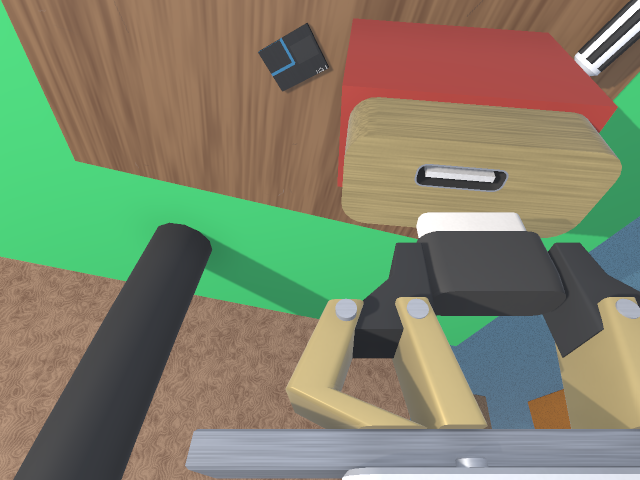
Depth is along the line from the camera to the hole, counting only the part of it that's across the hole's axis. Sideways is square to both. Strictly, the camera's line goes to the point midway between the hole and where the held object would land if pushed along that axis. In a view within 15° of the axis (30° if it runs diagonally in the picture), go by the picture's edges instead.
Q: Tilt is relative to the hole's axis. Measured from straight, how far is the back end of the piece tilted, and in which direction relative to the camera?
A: 2.3°, away from the camera
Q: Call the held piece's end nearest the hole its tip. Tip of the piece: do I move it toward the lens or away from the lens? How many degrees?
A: Away from the lens, 2.3°
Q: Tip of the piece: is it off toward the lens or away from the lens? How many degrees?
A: Toward the lens, 2.3°
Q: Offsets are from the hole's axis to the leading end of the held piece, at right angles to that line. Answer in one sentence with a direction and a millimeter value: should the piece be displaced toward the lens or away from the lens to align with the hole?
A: It should be displaced 3 mm away from the lens.
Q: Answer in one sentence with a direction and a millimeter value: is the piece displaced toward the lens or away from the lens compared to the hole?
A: It is displaced 3 mm toward the lens.
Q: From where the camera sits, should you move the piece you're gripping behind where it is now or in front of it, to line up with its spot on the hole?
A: Behind
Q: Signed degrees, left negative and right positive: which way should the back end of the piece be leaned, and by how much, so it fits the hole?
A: -4.0°
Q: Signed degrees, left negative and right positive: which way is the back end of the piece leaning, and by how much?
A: +4.0°
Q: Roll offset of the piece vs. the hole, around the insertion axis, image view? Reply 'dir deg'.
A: ccw 2.3
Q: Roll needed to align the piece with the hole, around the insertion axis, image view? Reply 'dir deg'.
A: cw 2.3
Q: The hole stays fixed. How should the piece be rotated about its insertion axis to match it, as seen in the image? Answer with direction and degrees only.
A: clockwise 2.3 degrees
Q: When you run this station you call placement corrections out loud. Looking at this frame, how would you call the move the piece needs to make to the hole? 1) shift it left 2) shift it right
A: 2
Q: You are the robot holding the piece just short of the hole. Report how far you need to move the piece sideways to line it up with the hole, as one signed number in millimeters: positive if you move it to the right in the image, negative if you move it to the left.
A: +1 mm
